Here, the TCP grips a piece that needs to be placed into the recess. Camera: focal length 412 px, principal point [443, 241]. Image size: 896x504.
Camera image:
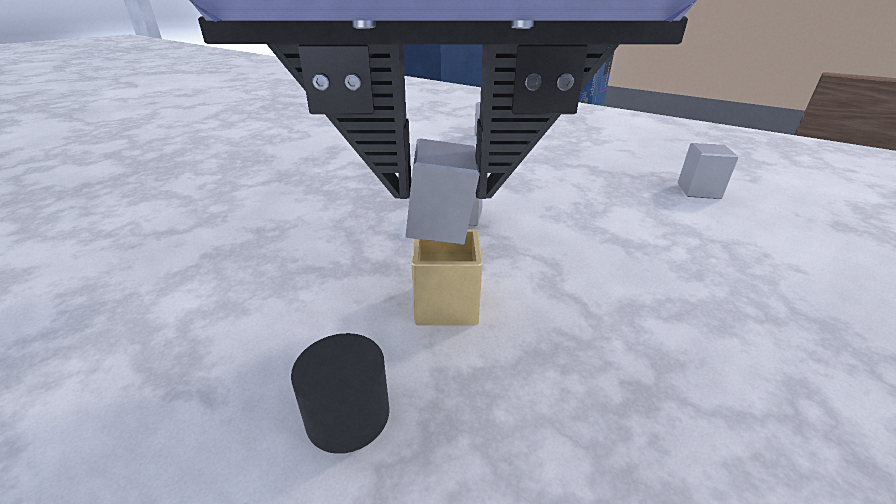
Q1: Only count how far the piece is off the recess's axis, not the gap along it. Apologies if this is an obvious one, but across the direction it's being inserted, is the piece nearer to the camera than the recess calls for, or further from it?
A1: nearer

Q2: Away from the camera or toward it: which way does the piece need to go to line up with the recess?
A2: away

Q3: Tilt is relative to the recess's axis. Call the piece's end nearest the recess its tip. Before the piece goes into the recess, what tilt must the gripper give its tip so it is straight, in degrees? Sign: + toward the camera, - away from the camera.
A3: +4°

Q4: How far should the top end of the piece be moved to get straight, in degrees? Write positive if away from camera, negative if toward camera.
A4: +4°

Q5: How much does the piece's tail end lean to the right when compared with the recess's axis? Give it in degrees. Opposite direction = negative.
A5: +8

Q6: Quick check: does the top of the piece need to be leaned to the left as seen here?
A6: Yes.

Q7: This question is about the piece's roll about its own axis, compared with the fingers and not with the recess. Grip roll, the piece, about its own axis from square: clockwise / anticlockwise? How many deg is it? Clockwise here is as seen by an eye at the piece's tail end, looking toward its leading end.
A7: 0 deg

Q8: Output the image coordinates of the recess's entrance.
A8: [446, 245]

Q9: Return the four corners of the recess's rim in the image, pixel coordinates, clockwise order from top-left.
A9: [420, 231], [472, 231], [476, 261], [417, 261]

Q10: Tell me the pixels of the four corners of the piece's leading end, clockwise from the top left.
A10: [411, 209], [459, 215], [461, 244], [407, 238]

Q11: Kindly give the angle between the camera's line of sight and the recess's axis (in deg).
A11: 57 deg

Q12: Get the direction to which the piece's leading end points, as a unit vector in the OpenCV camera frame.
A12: [-0.14, 0.80, 0.58]

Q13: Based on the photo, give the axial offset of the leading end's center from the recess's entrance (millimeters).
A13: 9.4 mm

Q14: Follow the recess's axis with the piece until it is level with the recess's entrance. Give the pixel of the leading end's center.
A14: [435, 249]

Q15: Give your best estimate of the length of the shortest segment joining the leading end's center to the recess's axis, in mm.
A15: 4.7 mm
